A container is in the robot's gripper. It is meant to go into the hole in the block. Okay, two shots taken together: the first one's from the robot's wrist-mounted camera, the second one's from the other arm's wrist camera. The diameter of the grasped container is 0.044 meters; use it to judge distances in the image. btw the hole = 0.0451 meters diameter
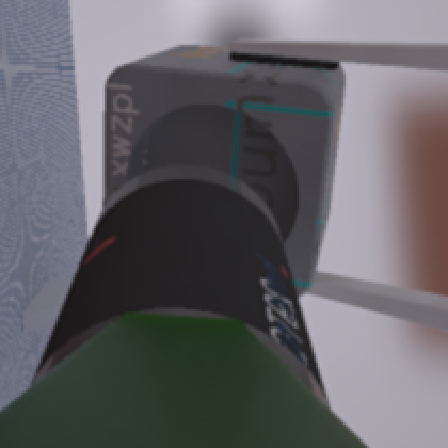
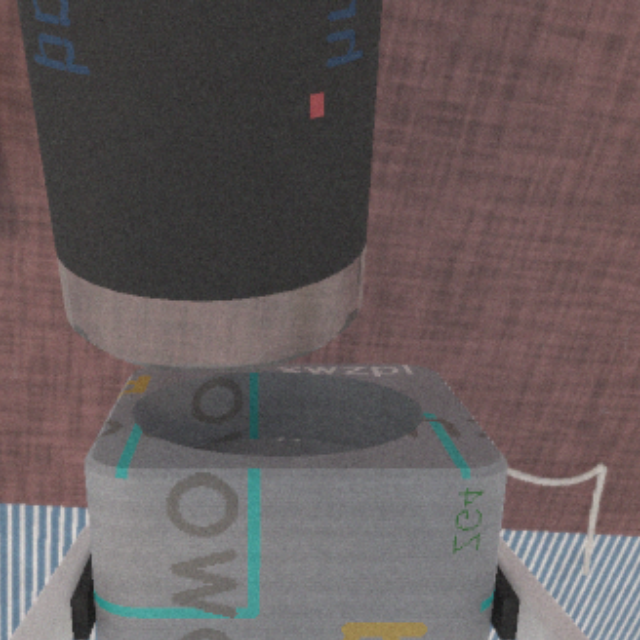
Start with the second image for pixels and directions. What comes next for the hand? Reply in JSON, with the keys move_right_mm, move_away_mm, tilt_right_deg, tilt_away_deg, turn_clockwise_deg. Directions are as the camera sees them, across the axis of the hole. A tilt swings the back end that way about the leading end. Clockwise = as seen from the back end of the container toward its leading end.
{"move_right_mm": 9.5, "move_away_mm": -0.8, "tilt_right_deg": 1, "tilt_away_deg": 16, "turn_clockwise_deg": 0}

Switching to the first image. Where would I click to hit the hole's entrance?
(208, 192)

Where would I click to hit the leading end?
(185, 251)

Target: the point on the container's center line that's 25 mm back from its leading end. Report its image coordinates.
(182, 308)

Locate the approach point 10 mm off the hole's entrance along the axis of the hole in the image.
(197, 205)

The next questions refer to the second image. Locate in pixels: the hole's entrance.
(276, 407)

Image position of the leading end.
(214, 306)

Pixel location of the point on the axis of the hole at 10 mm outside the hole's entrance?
(277, 344)

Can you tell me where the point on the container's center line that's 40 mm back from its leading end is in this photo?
(201, 9)

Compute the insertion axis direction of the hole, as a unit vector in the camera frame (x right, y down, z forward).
[0.00, 0.94, 0.35]

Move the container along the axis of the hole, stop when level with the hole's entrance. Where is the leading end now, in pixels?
(216, 406)

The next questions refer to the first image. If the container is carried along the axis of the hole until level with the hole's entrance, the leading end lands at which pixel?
(203, 226)
